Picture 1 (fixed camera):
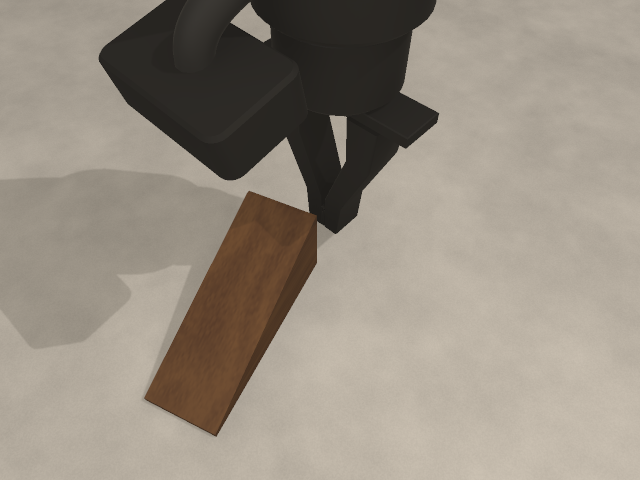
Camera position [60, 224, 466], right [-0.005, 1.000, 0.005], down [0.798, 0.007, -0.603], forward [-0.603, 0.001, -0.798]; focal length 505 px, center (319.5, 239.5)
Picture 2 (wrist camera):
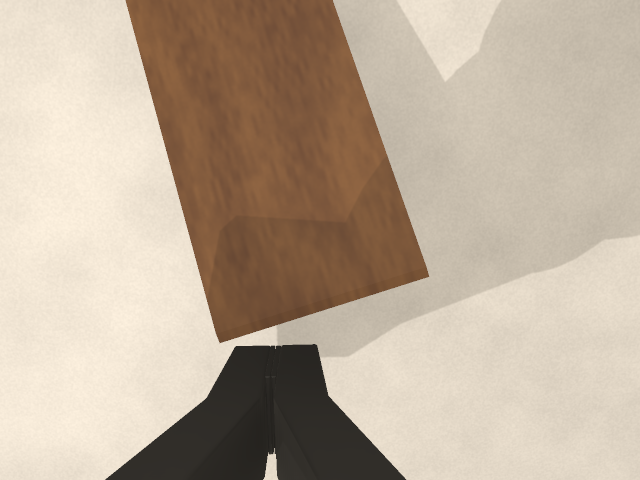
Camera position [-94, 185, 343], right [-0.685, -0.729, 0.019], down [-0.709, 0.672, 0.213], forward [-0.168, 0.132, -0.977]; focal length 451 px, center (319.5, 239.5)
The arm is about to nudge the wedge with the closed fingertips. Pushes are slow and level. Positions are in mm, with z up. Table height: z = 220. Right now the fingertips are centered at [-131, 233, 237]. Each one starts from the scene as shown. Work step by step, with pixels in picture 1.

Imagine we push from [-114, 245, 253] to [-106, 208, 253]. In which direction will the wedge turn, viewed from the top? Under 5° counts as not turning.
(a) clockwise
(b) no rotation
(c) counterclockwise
Center of mass: [251, 288]
Path: [356, 220] to [288, 231]
Looking along the push, its line passes 19 mm right of the center of mass.
Pushing on the right turns it counterclockwise.
Answer: c

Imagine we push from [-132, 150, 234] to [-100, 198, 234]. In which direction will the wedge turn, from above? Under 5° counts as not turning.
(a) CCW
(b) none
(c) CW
Center of mass: [251, 288]
Path: [194, 217] to [271, 261]
Looking along the push, its line passes 20 mm left of the center of mass.
Pushing on the left turns it clockwise.
Answer: c

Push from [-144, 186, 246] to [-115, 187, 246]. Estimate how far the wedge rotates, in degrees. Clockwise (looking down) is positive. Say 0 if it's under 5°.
Center of mass: [251, 288]
Path: [255, 188] to [252, 227]
The line of the push goes through the center of mass.
That leaves almost no lever to turn it.
Answer: 0
